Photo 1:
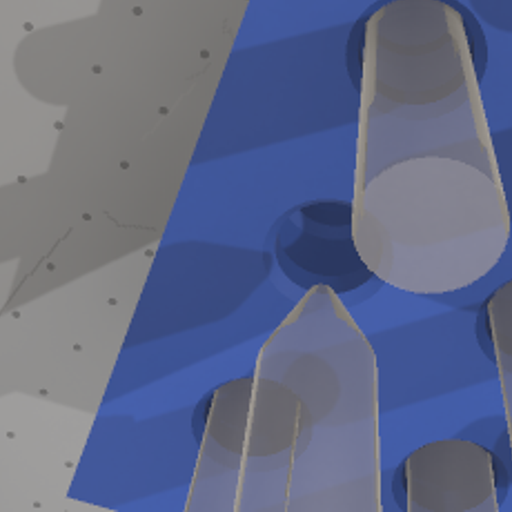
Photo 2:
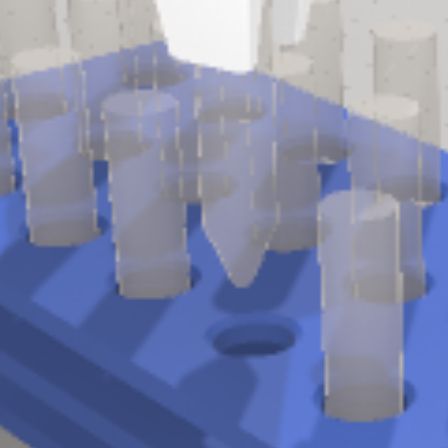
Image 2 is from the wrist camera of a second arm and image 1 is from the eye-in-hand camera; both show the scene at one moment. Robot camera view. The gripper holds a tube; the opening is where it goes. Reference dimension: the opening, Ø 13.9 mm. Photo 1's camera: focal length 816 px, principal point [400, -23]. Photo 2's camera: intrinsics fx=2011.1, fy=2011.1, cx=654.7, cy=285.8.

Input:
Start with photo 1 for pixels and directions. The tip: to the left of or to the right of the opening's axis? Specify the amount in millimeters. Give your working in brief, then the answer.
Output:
Tip at [321, 295], opening at [328, 255]
Gap along the axis ≈ 9.4 mm
Pushed straight in, it lands at [326, 245]
Its miss has a component of 2.5 px to the left
Scale that way ≈ 7.9 px/mm
Offset = 2.5 / 7.9 = 0.3 mm
Final answer: 0.3 mm left

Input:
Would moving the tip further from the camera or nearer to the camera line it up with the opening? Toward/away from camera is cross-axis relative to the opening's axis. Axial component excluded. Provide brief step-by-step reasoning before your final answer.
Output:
Photo 1: tip at [321, 295], opening at [328, 255]
Photo 2: tip at [242, 283], opening at [253, 334]
Let g be the gap along the axis, d the offset away from photo 1's camera, and s the offset to the right in photo 1
s ≈ -0.3 mm
In photo 1 it looks 4.4 mm out along the axis: 0.6 g + 0.8 d = 4.4
In photo 2 it looks 8.7 mm out along the axis: 0.89 g - 0.29 d + 0.35 s = 8.7
Solving: g = 9.4 mm, d = -1.5 mm
Final answer: further

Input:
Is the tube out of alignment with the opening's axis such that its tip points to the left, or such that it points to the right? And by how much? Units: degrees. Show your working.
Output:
Tip at [321, 295]
20 mm back along its center line: [312, 441]
If it were straight, that would be at [303, 441]
The difference has a component of 8.3 px to the right
At about 10.86 px/mm, that's 8.3 / 10.86 = 0.8 mm
Its rear end leans asin(0.8 / 20) = 2° that way, so its tip points to the left
Final answer: 2 degrees left

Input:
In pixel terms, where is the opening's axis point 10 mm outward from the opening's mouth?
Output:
[322, 310]

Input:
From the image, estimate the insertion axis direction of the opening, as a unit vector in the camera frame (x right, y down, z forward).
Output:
[-0.01, -0.30, 0.95]

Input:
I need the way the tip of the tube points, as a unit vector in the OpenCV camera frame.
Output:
[-0.05, -0.30, 0.95]

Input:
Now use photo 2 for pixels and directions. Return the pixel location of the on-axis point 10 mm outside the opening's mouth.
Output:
[250, 281]

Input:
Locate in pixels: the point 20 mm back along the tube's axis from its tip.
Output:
[238, 171]

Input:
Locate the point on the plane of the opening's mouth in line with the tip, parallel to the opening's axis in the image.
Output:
[245, 332]

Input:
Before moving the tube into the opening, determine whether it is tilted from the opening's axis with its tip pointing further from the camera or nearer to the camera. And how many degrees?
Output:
2 degrees nearer

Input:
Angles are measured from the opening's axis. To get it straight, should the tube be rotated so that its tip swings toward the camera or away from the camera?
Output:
Away from the camera
